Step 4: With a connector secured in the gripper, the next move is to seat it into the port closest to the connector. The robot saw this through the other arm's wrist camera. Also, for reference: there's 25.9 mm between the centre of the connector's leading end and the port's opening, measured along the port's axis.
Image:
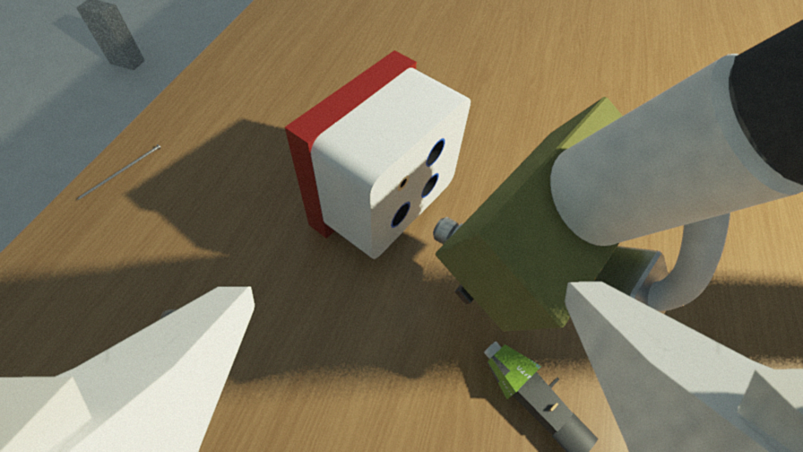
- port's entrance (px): (400, 214)
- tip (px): (437, 226)
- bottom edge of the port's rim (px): (393, 225)
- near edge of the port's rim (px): (396, 212)
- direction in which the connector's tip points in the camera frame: [-0.81, -0.48, 0.33]
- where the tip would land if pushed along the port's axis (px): (408, 206)
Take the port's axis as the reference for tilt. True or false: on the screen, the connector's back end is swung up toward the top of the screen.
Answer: True
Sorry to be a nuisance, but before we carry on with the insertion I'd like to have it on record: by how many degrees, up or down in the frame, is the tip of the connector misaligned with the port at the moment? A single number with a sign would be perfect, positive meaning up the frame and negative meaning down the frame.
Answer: -4°
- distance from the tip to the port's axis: 8.8 mm
